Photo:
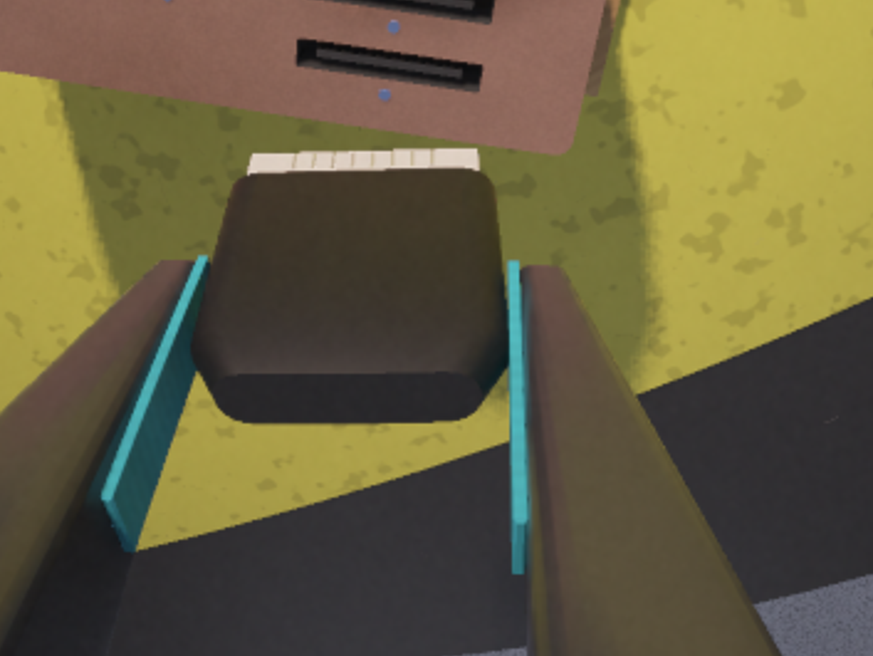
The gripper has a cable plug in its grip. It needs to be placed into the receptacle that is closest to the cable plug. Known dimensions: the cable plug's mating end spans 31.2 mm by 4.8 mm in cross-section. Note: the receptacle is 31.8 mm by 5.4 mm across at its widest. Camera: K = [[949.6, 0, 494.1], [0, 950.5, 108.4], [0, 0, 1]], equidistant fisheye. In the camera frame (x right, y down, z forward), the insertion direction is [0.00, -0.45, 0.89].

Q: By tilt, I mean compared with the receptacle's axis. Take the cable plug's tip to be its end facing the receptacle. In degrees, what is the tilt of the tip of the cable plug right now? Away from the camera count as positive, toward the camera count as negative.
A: -4°
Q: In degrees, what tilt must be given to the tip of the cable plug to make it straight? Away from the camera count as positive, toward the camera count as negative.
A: +4°
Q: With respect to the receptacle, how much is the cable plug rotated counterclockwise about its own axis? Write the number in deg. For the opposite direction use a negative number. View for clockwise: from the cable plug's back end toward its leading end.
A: 9
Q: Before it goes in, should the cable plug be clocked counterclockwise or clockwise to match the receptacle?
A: clockwise
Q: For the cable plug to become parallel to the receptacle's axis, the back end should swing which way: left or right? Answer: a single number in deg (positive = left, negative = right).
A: 5
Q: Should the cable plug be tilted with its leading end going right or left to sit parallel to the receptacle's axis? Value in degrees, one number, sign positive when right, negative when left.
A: 5
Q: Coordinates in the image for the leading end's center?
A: [365, 164]
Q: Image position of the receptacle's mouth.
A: [388, 65]
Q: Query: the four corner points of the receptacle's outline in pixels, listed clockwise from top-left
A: [297, 37], [484, 64], [479, 93], [295, 66]
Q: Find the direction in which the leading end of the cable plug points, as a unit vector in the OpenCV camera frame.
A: [-0.06, -0.53, 0.84]
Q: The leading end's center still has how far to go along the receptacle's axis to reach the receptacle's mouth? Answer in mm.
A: 32.8 mm
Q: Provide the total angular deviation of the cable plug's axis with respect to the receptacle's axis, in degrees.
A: 6
